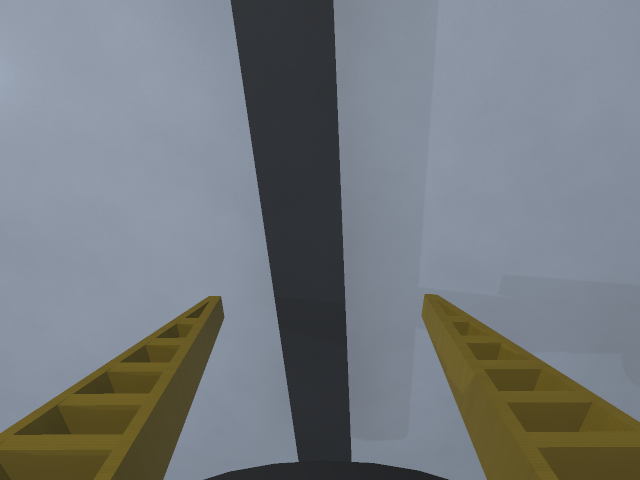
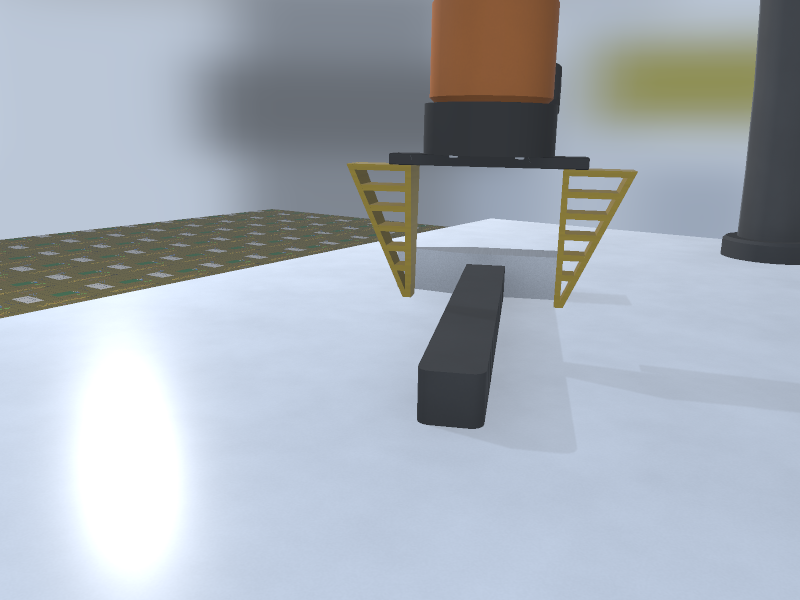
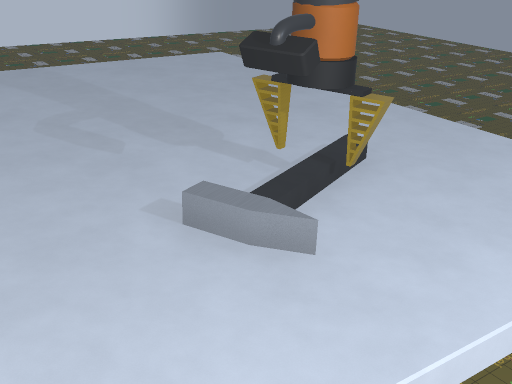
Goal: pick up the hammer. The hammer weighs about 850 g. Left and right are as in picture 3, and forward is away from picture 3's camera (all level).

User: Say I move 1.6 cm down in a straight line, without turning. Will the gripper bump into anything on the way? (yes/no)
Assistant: no
